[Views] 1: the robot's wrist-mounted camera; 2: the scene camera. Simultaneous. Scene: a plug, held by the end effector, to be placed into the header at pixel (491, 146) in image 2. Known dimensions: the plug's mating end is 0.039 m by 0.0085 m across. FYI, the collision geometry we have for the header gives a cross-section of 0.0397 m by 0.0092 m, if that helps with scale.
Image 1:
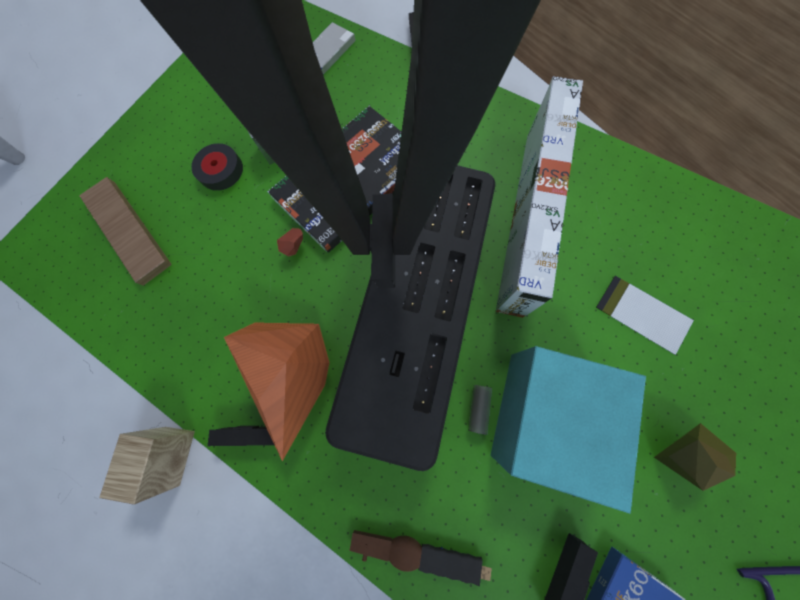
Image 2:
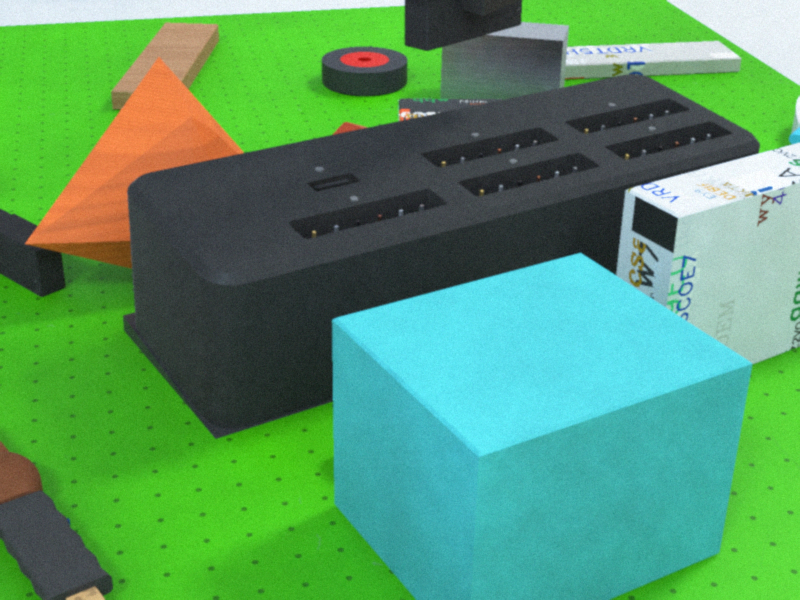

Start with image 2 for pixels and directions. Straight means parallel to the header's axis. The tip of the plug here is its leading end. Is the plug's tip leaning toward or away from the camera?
It's leaning toward the camera.

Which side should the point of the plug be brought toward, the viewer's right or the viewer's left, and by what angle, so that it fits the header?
The viewer's left, 4°

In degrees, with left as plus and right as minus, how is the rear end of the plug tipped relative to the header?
+4°

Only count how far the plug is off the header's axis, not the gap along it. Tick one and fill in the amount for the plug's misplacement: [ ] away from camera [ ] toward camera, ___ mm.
Away from camera, 15.5 mm

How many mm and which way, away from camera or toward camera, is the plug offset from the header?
15.5 mm away from the camera.

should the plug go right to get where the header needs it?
yes

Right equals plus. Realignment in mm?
9.9 mm
